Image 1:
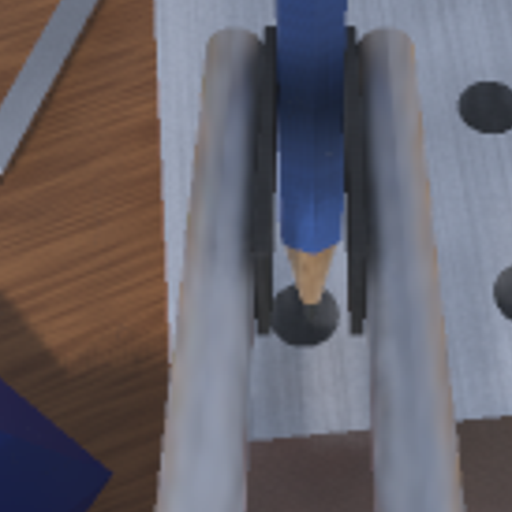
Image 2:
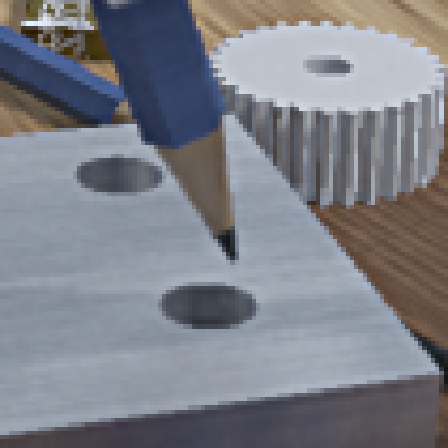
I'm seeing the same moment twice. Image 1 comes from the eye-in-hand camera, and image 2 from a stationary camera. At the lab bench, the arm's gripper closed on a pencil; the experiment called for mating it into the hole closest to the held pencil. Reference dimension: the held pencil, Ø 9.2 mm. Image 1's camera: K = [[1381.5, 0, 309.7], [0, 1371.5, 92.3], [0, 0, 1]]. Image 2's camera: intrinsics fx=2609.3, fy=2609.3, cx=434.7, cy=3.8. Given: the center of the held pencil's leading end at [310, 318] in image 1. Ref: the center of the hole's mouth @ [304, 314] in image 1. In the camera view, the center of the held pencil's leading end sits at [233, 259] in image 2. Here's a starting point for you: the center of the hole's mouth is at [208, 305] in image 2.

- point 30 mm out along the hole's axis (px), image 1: [301, 215]
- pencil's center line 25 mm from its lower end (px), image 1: [310, 181]
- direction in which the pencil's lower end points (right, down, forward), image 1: [0.00, 0.81, 0.59]
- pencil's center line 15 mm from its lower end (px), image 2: [188, 136]
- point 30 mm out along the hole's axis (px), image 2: [220, 34]
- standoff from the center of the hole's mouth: 4.6 mm
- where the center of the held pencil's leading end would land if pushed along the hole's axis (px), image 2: [232, 299]
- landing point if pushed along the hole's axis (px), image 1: [310, 331]
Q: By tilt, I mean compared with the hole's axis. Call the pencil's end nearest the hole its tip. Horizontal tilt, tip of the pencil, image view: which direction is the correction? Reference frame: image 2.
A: Left
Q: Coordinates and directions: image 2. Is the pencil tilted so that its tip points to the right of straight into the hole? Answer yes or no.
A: yes
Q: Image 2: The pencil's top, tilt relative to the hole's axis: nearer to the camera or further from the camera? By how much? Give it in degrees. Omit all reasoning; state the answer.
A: 5° nearer
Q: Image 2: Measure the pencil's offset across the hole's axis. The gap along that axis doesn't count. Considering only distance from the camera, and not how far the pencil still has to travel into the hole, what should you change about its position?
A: Move it closer to the camera
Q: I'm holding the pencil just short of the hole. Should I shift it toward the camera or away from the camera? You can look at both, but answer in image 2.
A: I should shift it toward the camera.
